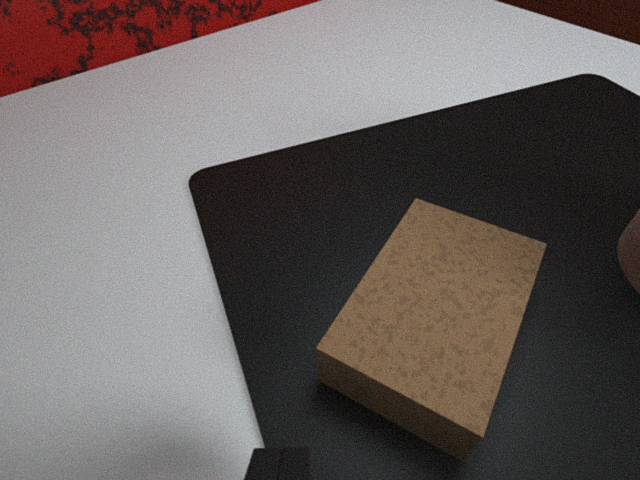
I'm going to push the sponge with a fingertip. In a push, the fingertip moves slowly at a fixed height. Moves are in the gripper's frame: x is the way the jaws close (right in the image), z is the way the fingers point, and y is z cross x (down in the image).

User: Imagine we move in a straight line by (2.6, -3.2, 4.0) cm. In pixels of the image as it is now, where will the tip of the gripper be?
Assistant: (352, 335)

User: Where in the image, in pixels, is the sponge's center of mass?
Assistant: (436, 309)

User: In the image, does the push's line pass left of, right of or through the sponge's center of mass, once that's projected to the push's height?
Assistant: Left of it

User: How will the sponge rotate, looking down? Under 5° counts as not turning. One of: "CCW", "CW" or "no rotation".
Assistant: CW

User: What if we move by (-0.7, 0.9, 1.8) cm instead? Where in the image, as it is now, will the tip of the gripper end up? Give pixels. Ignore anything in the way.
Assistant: (268, 465)

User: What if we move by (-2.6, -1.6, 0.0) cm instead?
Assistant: (199, 433)

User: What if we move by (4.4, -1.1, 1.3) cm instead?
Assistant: (411, 419)

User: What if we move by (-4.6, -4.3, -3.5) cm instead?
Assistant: (61, 419)
